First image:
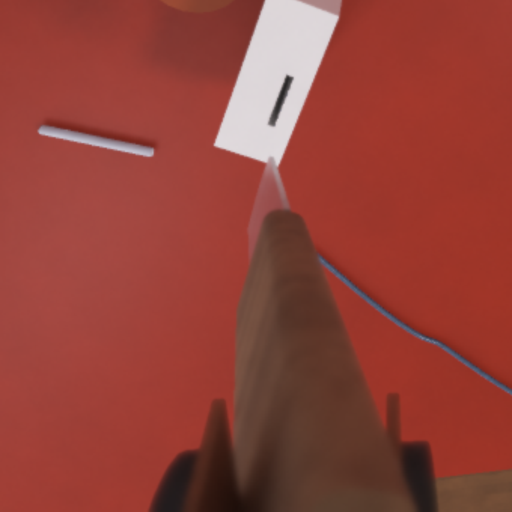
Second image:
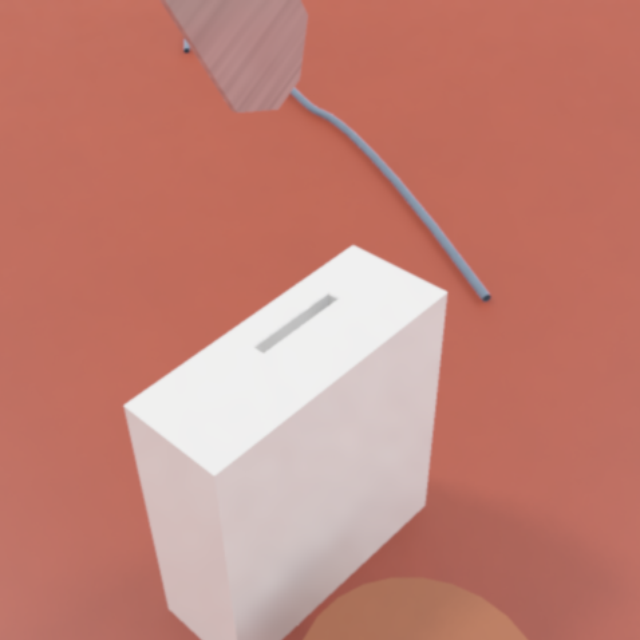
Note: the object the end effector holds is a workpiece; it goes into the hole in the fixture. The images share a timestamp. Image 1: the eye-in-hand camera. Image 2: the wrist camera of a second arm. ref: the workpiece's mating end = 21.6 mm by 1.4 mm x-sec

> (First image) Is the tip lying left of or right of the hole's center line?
Right
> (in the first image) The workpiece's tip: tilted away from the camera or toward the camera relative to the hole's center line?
Away
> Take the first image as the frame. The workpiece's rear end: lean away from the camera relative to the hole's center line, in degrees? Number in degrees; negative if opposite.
-26
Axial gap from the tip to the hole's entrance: 51.2 mm
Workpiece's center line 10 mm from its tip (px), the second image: [265, 54]
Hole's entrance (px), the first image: [280, 101]
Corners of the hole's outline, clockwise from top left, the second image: [253, 346], [328, 292], [338, 298], [263, 352]
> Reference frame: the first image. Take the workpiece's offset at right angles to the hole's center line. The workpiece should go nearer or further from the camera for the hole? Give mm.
Nearer, 1.9 mm.
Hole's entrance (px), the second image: [296, 321]
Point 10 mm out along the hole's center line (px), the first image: [276, 114]
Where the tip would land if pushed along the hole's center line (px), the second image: [295, 313]
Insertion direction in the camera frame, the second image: [0.10, 0.73, 0.67]
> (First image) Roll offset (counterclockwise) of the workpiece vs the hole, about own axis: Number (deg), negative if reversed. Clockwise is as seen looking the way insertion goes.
3
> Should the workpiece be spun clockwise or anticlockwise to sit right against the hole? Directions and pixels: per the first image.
clockwise
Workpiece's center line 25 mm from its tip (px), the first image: [262, 205]
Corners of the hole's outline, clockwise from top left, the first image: [286, 74], [293, 77], [274, 127], [267, 124]
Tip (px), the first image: [260, 186]
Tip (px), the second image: [287, 94]
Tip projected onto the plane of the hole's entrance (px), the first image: [283, 107]
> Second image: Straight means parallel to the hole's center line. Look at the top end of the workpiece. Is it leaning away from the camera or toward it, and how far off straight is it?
Toward the camera, 18 degrees
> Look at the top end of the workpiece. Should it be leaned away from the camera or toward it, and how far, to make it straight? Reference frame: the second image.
Away from the camera, 18 degrees
